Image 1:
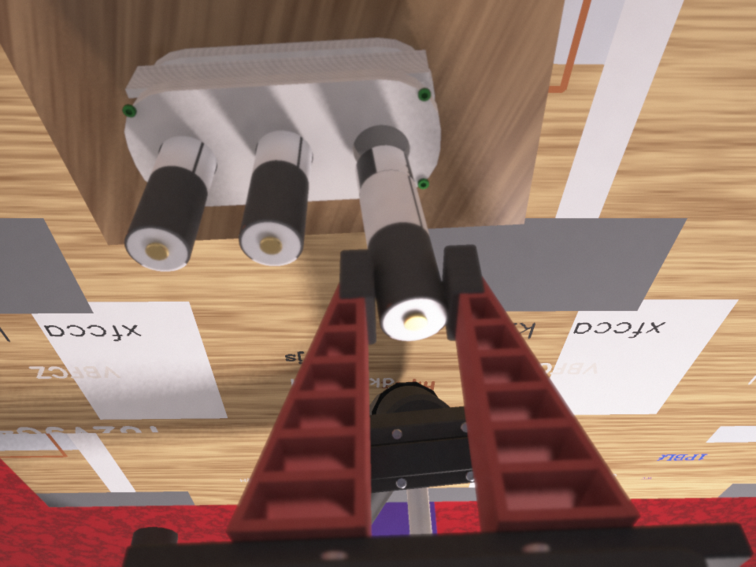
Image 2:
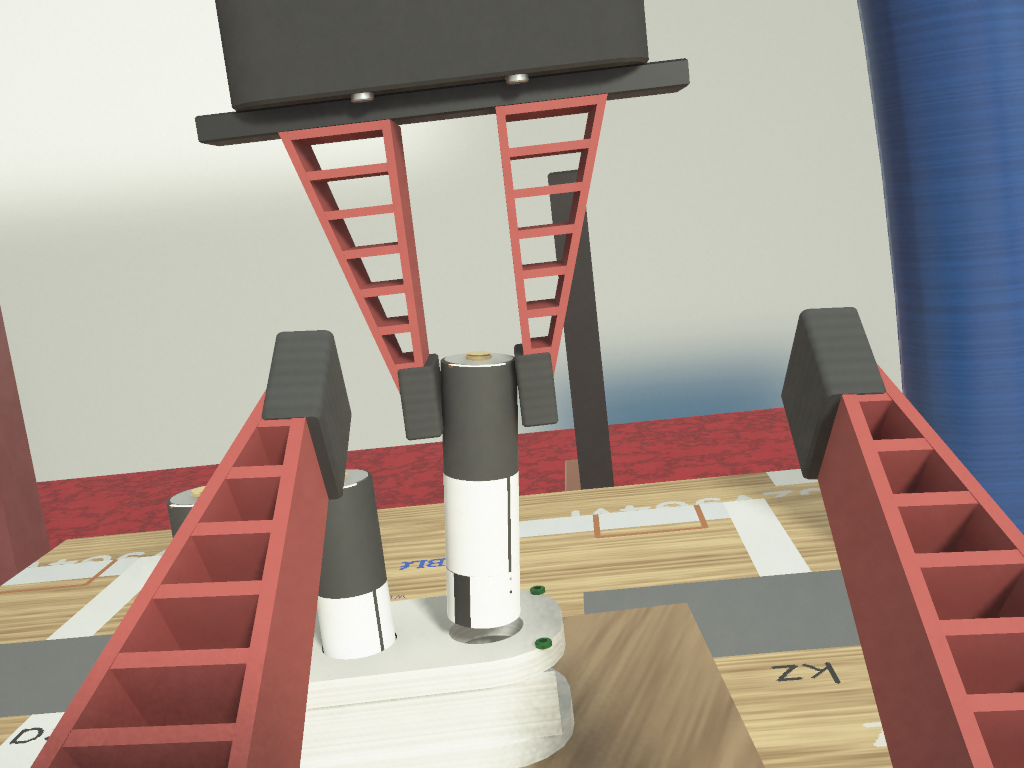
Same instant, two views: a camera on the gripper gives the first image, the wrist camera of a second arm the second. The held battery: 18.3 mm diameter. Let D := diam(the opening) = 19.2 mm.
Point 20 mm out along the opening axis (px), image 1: [383, 187]
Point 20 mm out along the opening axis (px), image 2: [476, 553]
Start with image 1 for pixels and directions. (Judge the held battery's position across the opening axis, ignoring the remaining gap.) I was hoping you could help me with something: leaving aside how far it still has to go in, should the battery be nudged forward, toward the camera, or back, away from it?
forward
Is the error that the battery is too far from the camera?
Yes
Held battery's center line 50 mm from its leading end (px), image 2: [479, 419]
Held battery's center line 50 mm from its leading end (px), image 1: [406, 277]
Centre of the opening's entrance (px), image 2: [486, 627]
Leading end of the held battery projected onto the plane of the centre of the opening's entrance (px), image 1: [382, 159]
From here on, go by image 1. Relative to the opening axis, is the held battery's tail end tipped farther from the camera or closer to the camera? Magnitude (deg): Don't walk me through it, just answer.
Farther, 1°
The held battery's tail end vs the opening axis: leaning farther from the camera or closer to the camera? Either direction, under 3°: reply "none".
none
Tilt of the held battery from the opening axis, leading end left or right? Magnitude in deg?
Left, 6°
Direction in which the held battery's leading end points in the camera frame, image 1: [-0.12, -0.74, 0.67]
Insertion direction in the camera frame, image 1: [-0.02, -0.73, 0.68]
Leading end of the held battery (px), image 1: [382, 168]
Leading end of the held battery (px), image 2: [483, 614]
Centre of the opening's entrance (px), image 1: [381, 150]
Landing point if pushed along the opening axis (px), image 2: [486, 633]
